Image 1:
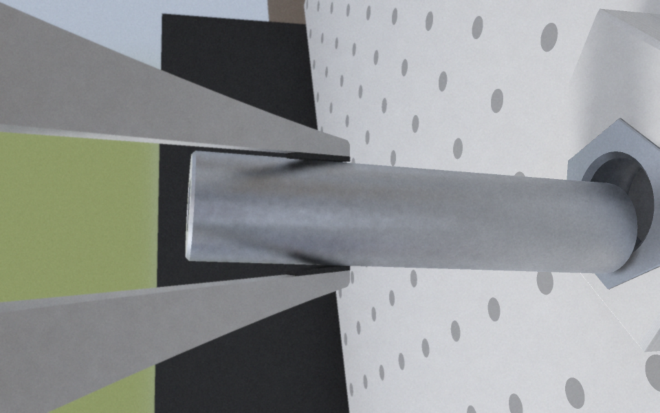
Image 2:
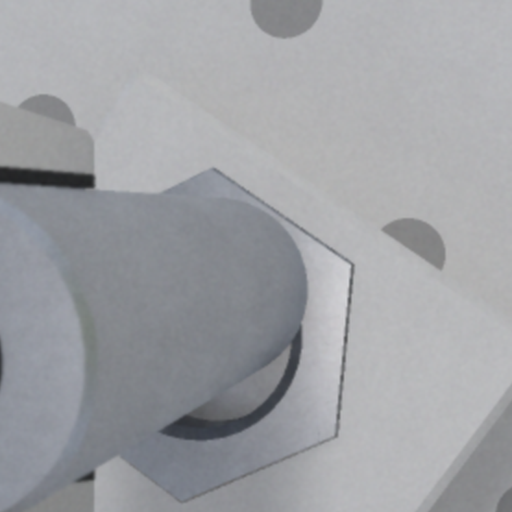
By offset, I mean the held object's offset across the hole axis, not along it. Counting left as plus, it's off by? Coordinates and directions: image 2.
-3 mm
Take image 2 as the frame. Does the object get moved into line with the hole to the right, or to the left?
left
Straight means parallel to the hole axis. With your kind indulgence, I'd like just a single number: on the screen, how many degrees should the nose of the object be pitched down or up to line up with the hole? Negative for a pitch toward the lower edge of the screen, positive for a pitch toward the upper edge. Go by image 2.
-3°
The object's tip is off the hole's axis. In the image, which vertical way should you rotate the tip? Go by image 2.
Down
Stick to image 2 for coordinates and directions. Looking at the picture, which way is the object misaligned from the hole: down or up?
Up
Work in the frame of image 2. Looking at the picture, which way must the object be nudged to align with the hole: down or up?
Down
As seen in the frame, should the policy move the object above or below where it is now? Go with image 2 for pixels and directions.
Below
